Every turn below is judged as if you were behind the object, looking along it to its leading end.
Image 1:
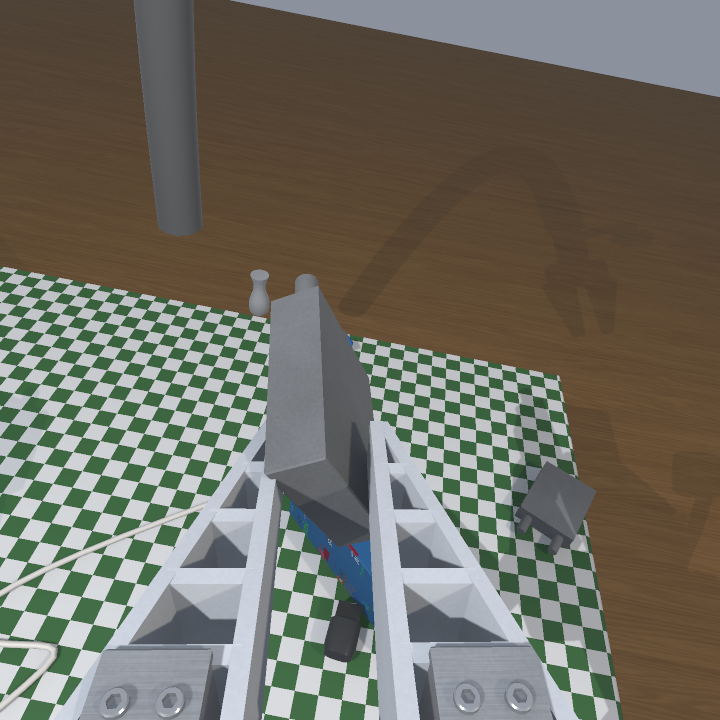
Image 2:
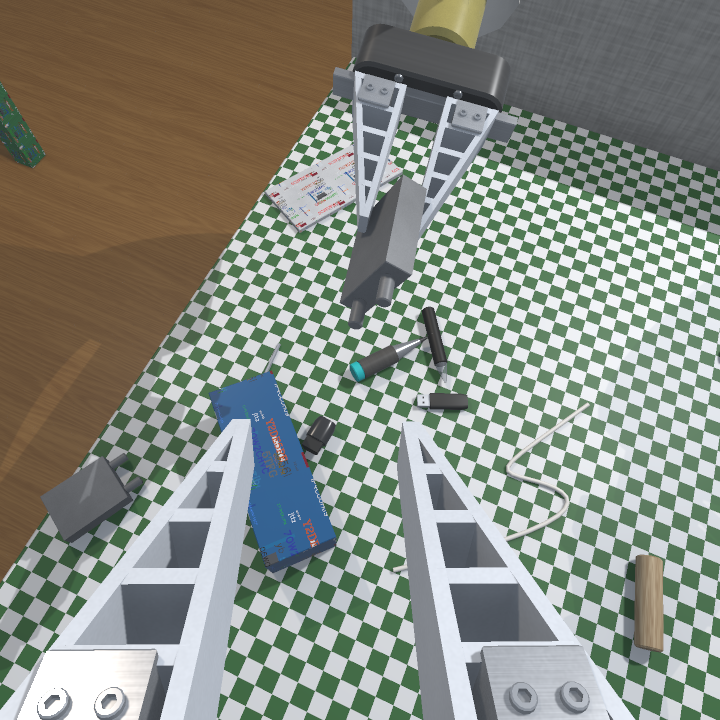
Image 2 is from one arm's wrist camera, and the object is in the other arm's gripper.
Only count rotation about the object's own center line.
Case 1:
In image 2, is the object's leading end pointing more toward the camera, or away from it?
toward
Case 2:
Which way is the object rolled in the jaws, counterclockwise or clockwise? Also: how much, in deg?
23° counterclockwise
